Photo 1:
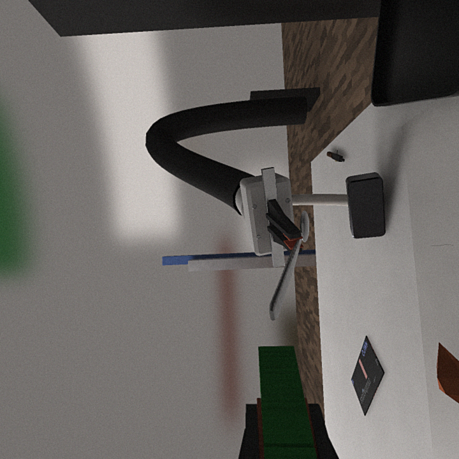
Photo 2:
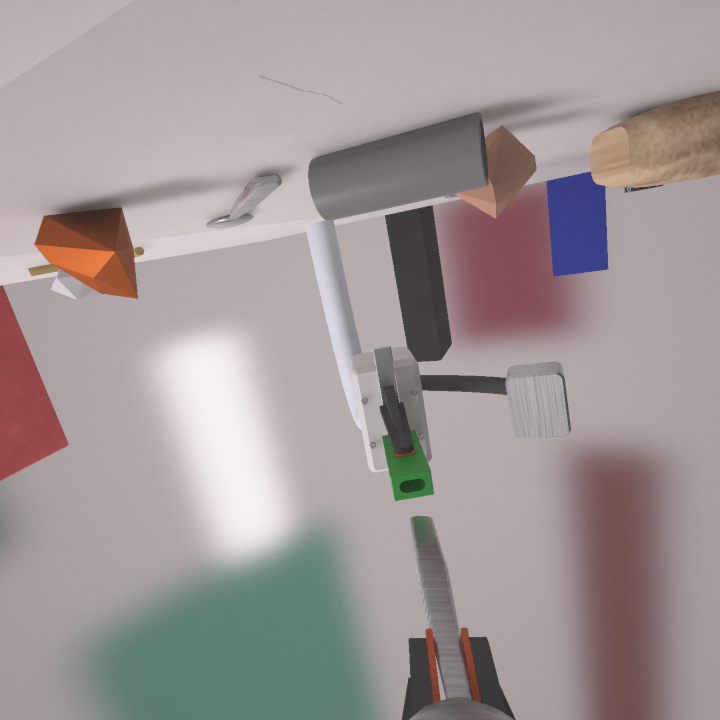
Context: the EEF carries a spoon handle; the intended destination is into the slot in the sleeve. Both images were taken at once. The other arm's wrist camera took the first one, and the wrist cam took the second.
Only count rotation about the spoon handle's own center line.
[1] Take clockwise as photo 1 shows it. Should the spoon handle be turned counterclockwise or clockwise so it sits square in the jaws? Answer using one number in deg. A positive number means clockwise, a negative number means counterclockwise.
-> 3

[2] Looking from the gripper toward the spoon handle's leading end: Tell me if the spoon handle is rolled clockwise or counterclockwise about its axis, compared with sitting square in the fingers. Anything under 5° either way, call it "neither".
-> neither

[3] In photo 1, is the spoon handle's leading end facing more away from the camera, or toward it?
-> Toward

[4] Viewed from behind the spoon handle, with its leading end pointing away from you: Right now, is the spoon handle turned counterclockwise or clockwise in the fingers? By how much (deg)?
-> 3° clockwise

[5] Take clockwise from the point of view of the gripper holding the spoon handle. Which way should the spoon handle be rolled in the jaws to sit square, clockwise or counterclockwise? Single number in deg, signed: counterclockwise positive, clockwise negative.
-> 3
